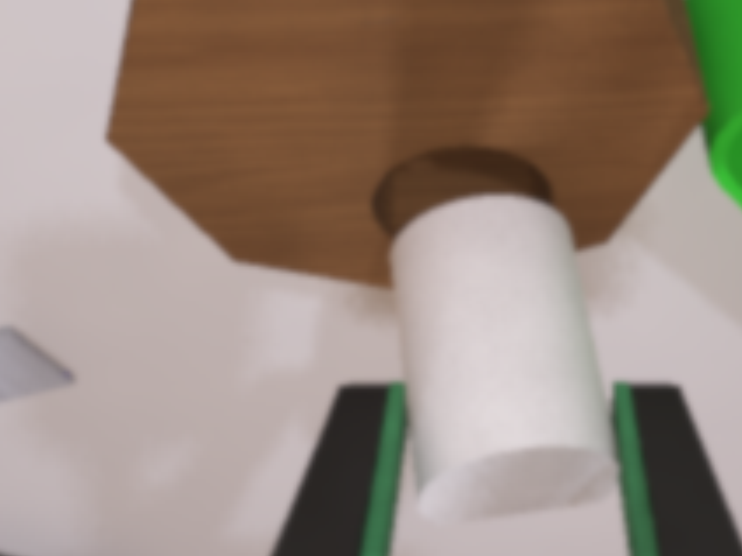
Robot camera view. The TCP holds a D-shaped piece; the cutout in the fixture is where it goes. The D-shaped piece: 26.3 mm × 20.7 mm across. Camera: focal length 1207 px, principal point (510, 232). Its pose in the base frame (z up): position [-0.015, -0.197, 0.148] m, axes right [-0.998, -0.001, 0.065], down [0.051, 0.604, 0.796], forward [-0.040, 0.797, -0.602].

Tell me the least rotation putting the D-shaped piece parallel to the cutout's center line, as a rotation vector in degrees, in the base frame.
[2, 5, 0]

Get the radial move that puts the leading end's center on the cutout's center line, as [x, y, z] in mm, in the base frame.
[2.3, -0.7, 0.0]

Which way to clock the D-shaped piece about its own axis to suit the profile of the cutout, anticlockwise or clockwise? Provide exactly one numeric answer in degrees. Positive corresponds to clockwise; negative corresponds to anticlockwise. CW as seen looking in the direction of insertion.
0

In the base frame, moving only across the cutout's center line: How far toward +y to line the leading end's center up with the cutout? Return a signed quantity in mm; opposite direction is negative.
-1

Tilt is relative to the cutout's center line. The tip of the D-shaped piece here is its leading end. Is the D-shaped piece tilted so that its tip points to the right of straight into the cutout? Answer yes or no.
no

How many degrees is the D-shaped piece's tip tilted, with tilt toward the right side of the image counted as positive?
-5°

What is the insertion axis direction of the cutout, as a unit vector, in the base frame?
[0.00, 0.00, -1.00]

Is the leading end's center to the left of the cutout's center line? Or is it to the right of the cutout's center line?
Right

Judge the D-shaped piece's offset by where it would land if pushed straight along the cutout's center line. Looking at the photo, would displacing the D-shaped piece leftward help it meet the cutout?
Yes

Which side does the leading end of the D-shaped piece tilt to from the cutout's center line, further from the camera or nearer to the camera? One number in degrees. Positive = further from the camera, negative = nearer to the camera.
-2

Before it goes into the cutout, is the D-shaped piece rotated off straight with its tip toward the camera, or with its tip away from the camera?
It's rotated with its tip toward the camera.

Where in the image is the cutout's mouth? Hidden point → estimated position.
(463, 206)

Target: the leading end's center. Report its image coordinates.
(481, 250)

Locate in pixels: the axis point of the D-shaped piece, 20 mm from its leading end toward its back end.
(501, 371)

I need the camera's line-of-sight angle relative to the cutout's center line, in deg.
52 degrees

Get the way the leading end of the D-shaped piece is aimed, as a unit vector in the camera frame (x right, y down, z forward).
[-0.15, -0.81, 0.56]

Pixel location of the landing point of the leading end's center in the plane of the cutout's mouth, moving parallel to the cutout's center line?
(478, 208)

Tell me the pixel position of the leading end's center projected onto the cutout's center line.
(465, 248)

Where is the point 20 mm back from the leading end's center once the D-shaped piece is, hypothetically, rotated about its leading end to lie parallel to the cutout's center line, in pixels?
(488, 370)

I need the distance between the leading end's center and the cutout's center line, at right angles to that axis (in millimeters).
2 mm
